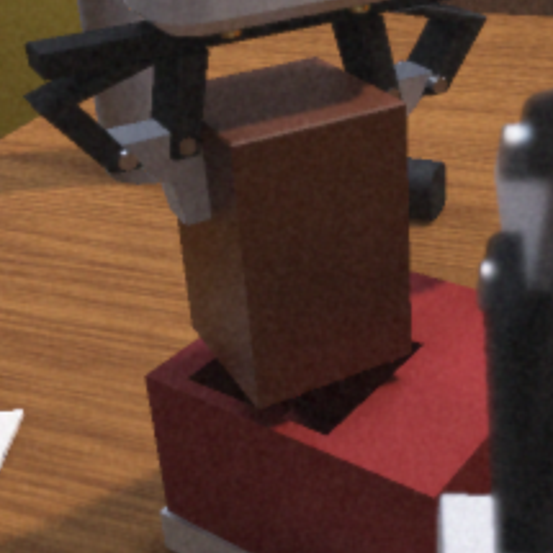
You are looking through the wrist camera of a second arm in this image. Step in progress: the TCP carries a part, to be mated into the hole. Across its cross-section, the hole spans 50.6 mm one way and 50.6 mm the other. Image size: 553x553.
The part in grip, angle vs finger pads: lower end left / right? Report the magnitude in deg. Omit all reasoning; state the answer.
0 degrees
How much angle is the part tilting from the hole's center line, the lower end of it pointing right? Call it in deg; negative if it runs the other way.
0
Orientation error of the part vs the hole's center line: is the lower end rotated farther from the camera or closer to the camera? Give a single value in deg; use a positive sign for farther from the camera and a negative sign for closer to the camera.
0
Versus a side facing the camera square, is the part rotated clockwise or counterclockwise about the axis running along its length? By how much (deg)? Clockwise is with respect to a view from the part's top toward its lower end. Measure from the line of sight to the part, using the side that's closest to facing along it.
24 degrees counterclockwise
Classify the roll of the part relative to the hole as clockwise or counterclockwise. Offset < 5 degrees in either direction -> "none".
Clockwise
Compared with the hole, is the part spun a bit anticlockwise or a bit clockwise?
clockwise
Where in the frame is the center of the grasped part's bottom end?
(298, 341)
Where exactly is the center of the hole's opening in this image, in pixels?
(307, 361)
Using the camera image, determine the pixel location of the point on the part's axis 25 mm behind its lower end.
(292, 266)
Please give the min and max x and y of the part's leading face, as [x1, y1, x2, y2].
[195, 285, 408, 409]
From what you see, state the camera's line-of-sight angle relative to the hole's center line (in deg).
56
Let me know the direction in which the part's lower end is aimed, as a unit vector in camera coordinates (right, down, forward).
[0.05, 0.89, 0.45]
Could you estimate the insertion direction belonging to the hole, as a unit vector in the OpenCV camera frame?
[0.05, 0.89, 0.45]
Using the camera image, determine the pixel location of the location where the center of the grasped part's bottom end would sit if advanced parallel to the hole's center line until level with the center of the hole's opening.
(300, 363)
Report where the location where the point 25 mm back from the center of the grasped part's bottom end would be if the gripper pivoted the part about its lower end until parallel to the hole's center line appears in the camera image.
(292, 266)
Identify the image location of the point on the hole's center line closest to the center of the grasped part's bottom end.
(305, 338)
